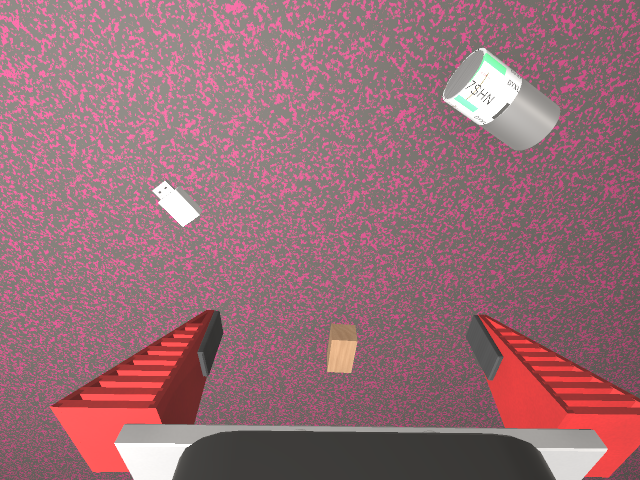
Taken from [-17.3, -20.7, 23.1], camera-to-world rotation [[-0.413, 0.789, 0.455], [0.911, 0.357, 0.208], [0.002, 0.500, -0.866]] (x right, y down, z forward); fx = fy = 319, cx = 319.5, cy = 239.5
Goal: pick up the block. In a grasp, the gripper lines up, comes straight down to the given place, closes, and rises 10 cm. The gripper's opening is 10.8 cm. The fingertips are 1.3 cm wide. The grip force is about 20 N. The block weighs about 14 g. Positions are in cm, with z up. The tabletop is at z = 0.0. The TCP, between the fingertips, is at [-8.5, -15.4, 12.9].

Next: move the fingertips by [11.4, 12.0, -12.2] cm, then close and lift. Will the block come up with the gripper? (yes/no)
no

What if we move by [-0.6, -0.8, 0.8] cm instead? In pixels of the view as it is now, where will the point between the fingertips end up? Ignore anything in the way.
[335, 321]

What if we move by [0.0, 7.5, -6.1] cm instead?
[442, 290]

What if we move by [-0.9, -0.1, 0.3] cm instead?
[354, 314]

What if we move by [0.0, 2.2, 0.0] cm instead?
[389, 338]

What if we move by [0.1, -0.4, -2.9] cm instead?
[333, 281]

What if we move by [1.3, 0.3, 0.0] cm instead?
[337, 344]

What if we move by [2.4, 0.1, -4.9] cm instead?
[323, 292]

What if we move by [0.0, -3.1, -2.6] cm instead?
[285, 266]
